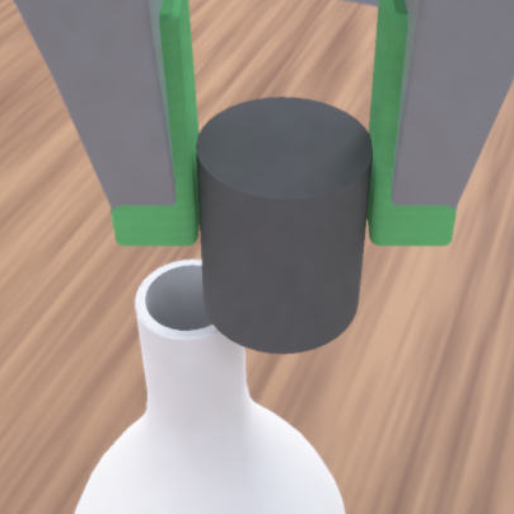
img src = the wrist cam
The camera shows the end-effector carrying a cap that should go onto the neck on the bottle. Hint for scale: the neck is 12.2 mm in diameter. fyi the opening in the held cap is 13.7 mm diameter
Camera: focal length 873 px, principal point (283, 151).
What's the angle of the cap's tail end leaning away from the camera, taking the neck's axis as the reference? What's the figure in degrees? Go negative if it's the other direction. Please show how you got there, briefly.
Lower end at (281, 296)
20 mm back along its center line: (284, 151)
If it were straight, that would be at (282, 156)
The difference has a component of 4.7 px away from the camera
At about 6.26 px/mm, that's 4.7 / 6.26 = 0.8 mm
Its tail end leans asin(0.8 / 20) = 2° that way, so its lower end points toward the camera
Answer: 2
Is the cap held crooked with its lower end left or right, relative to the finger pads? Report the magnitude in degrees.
Left, 1 degree
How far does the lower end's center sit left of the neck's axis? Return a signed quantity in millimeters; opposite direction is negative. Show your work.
Lower end at (281, 296), neck at (189, 296)
Gap along the axis ≈ 0.5 mm
Pushed straight on, it lands at (280, 299)
Its miss has a component of 91.3 px right
Scale that way ≈ 8.87 px/mm
Offset = 91.3 / 8.87 = 10.3 mm
Answer: -10.3
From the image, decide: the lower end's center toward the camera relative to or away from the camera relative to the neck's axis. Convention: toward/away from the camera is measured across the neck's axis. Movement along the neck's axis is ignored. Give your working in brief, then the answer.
Lower end at (281, 296), neck at (189, 296)
Gap along the axis ≈ 0.5 mm
Pushed straight on, it lands at (280, 299)
Its miss has a component of 7.3 px toward the camera
Scale that way ≈ 6.59 px/mm
Offset = 7.3 / 6.59 = 1.1 mm
Answer: Toward
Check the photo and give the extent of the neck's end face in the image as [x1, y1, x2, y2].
[135, 258, 243, 338]
